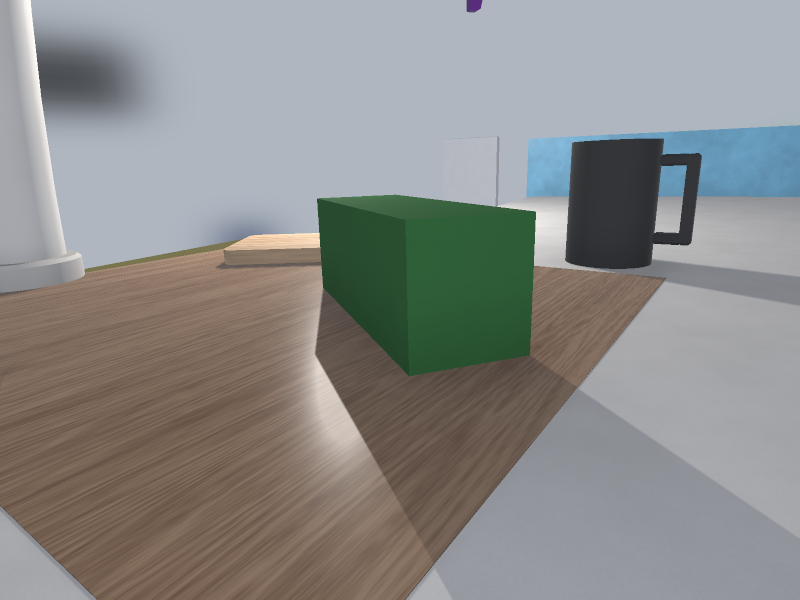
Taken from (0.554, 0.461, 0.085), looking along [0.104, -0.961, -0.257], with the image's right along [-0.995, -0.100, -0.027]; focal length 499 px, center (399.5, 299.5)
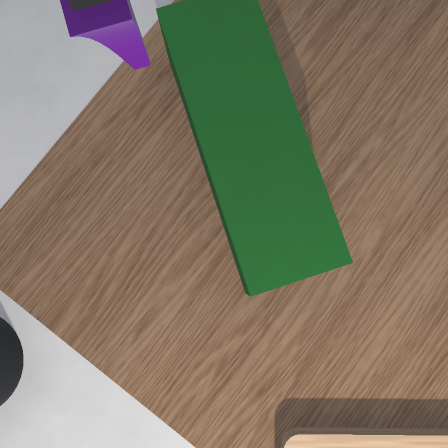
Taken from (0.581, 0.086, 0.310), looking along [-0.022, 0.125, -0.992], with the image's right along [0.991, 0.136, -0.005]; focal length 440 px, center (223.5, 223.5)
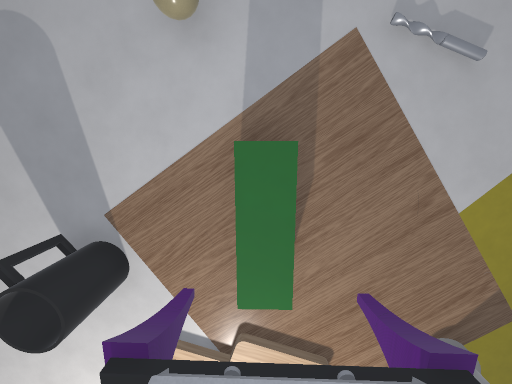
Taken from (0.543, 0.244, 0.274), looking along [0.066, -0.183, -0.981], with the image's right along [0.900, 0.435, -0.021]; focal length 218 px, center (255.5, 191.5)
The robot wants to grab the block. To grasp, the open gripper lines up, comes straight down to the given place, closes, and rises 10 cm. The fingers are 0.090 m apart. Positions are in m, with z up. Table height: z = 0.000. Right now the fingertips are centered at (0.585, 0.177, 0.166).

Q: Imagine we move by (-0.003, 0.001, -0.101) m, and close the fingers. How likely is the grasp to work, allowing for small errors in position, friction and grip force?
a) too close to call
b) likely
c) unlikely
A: a

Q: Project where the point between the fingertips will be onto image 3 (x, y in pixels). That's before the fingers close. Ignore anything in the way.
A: (266, 226)

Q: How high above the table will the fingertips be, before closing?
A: 0.065 m

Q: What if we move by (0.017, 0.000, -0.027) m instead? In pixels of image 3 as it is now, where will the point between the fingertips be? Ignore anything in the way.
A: (295, 278)

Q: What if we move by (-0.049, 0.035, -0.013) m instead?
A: (224, 195)

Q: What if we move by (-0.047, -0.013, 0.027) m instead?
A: (168, 315)

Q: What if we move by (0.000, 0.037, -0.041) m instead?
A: (295, 214)

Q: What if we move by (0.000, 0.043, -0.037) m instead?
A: (300, 208)

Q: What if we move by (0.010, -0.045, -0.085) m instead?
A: (258, 277)

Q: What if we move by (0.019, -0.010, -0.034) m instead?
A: (289, 285)

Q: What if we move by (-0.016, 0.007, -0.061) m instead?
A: (257, 230)
